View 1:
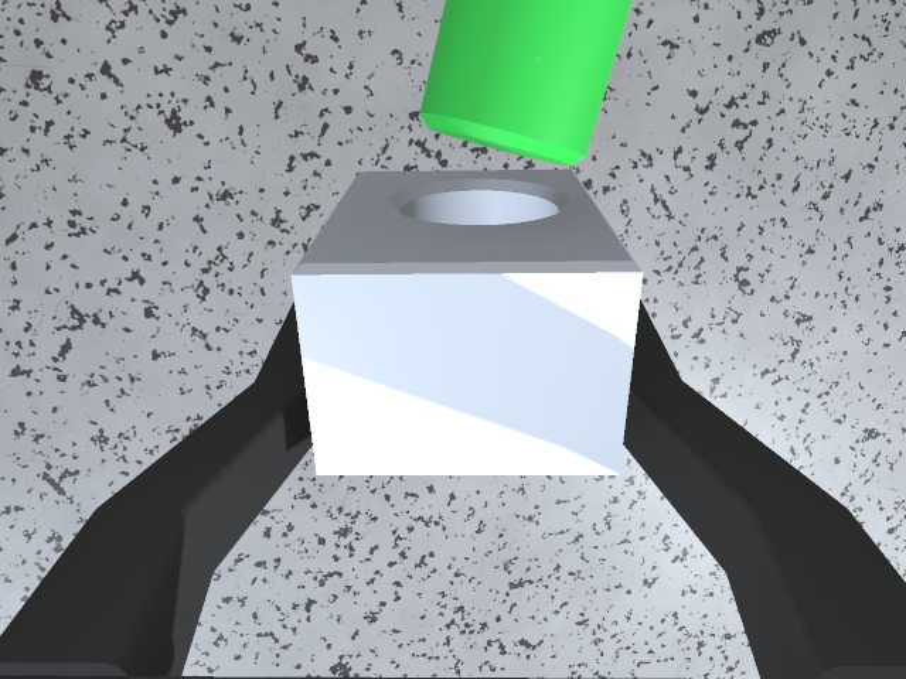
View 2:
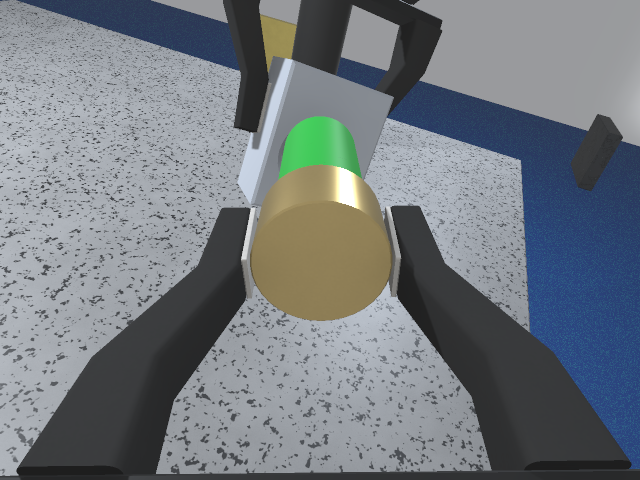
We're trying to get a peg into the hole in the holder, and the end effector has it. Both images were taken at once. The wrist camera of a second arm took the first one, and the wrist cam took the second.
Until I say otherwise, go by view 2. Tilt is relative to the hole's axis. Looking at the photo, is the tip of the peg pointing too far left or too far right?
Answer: It's pointing too far right.

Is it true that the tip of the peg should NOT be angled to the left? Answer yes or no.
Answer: no

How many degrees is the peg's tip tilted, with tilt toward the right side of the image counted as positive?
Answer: 18°

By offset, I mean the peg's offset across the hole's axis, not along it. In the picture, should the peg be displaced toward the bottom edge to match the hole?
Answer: Yes

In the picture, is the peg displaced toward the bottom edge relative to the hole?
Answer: No

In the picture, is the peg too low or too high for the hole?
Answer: It's too high in the picture.

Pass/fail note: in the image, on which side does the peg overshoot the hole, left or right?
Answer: Left

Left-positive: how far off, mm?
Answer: 1.3 mm

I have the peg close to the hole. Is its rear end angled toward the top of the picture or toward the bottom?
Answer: Bottom
